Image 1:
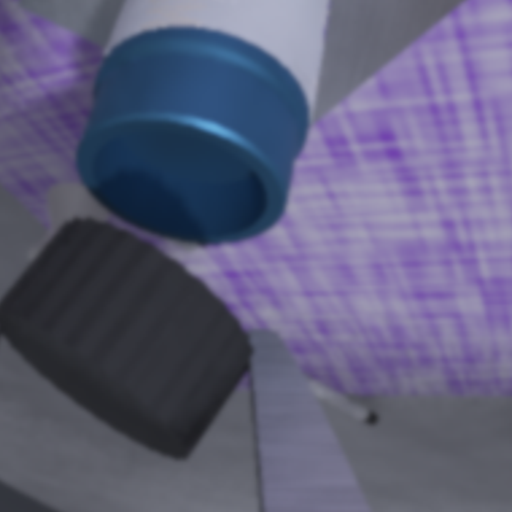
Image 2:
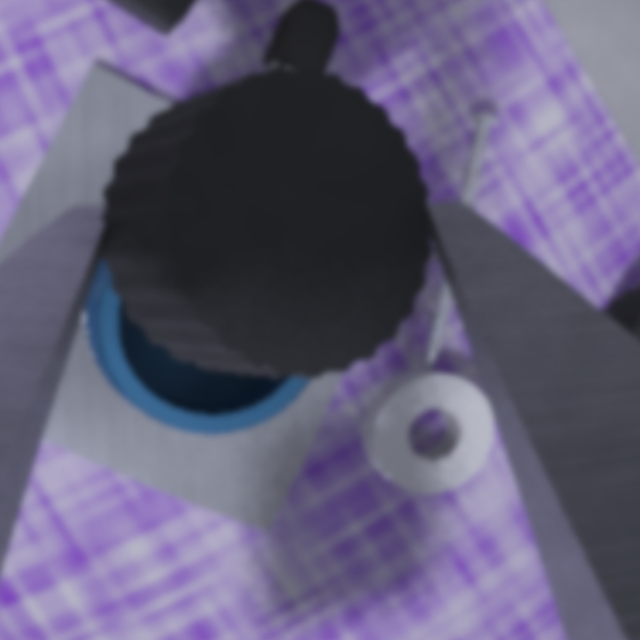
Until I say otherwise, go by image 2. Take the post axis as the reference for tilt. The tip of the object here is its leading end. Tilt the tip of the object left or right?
Right

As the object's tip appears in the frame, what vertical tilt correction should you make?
Tip tilted up

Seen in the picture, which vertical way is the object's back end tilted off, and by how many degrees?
Up, 3°

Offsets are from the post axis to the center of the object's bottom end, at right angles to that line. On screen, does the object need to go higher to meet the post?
No

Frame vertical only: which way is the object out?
Toward the top

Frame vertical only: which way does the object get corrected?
Toward the bottom
